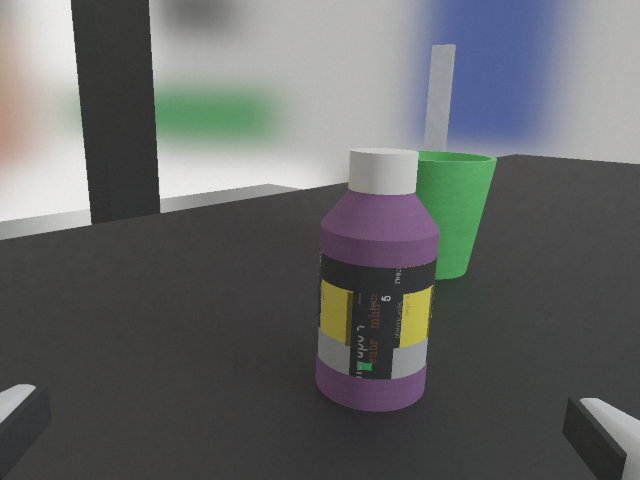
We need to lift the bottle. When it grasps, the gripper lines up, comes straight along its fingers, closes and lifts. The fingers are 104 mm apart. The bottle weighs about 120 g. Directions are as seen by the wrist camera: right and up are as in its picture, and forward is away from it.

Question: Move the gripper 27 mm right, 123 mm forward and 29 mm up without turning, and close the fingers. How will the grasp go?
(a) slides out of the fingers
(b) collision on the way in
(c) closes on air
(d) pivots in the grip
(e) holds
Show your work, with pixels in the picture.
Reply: Open fingertips: (258, 249) and (488, 255)
Their height above the table: 59 mm
Way in: clear.
The fingers overlap it by 34 mm from their tips.
Width at the pads: 49 mm
Once gripped, the pads press on it head-on.
Weight: about 120 g
Center of mass: (375, 289)
The pads can hold that.
Answer: e

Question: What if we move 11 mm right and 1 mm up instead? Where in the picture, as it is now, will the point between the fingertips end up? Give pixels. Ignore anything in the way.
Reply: (362, 402)

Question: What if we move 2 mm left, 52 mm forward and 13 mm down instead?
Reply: (306, 392)

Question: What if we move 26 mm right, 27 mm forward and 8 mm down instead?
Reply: (412, 402)
